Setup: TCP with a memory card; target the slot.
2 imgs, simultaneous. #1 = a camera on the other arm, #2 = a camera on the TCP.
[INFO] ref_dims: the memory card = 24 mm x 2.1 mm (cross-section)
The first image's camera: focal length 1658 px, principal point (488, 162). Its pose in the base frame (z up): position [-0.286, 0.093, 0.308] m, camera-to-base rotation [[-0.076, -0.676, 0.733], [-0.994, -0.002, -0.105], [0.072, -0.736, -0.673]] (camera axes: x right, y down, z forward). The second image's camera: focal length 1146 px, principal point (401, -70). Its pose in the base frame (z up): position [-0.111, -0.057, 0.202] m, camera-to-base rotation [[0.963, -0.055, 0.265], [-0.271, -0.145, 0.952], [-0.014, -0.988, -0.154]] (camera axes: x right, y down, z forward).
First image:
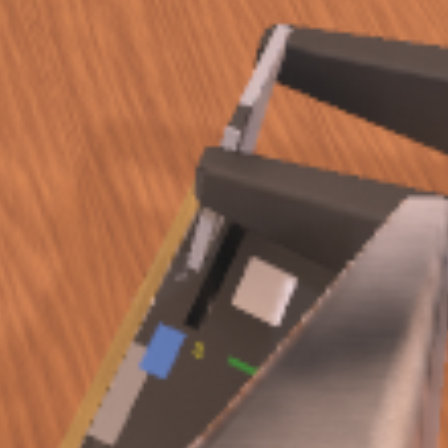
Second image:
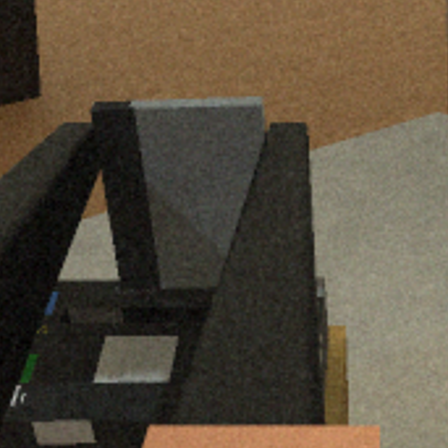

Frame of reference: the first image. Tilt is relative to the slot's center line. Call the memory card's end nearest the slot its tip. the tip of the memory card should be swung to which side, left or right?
left

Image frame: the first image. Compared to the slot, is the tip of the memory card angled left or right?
Right.

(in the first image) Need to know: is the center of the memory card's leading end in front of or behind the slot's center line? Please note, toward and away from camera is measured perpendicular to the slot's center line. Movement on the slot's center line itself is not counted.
Behind

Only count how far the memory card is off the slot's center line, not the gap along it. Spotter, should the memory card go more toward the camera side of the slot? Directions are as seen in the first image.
Yes

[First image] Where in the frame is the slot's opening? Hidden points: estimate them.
(218, 271)

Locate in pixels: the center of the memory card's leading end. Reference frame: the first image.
(218, 215)

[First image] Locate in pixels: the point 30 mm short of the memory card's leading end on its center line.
(257, 85)

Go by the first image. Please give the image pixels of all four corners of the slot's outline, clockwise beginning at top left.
(235, 213), (250, 221), (200, 332), (183, 324)

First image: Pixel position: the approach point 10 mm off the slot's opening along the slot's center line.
(239, 233)

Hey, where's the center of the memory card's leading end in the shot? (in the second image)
(201, 283)

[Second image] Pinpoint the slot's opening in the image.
(144, 315)

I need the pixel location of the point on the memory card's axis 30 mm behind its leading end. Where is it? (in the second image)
(178, 114)

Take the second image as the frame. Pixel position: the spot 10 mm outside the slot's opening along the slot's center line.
(135, 268)

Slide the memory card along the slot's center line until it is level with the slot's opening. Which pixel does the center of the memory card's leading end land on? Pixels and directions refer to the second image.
(203, 294)

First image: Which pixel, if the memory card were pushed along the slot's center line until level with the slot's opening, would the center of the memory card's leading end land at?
(213, 224)

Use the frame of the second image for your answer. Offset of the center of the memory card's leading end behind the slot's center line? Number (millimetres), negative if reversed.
1

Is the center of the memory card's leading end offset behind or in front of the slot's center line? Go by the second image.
Behind

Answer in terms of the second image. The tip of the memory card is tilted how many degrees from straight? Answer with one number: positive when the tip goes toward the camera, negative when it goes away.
+8°

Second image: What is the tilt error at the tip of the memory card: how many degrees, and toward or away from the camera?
8° toward the camera

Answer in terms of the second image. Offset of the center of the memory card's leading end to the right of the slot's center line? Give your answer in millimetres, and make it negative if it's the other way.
9
